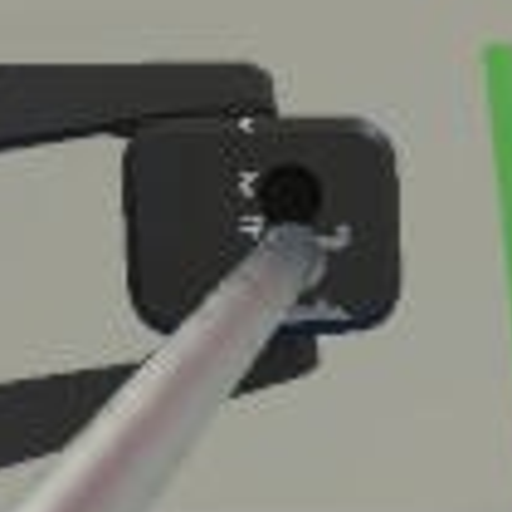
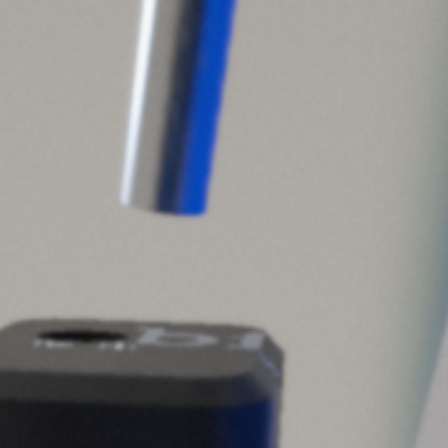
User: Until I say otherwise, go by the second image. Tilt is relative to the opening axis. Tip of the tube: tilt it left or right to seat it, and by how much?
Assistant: Right by 6.3°
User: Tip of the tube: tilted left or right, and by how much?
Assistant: Left by 6.3°
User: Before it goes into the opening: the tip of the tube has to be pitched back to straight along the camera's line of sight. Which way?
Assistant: Toward the lens
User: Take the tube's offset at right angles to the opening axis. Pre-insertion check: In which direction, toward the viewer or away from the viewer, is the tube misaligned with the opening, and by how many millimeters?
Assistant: Toward the viewer, 1 mm
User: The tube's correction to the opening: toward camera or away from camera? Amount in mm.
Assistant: Away from camera, 1 mm.
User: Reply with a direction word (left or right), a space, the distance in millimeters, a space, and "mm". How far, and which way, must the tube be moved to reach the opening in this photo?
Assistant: left 7 mm
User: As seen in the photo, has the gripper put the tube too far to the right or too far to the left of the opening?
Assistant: It has put it too far to the right.
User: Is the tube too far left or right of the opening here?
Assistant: right
